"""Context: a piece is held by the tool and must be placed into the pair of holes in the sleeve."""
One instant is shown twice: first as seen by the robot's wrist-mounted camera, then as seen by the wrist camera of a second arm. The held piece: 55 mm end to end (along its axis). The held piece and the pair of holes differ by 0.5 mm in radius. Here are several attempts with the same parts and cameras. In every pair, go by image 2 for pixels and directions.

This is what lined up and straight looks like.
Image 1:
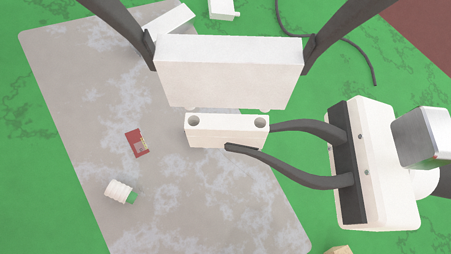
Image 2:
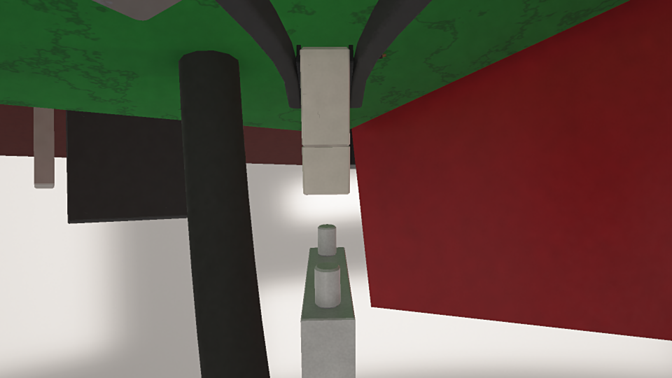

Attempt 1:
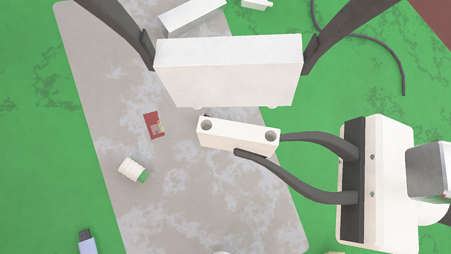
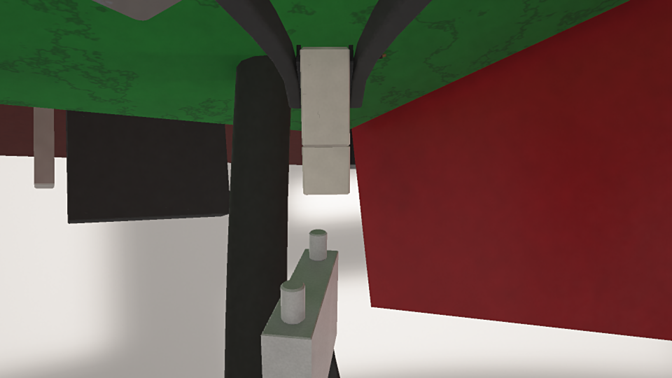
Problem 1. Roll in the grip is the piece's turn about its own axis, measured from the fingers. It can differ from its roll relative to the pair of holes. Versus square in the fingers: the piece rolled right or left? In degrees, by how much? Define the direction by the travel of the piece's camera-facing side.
0°

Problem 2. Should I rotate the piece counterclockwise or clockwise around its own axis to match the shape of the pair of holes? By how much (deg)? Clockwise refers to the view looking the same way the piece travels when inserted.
9° clockwise
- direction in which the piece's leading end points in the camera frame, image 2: [0.01, -0.97, -0.25]
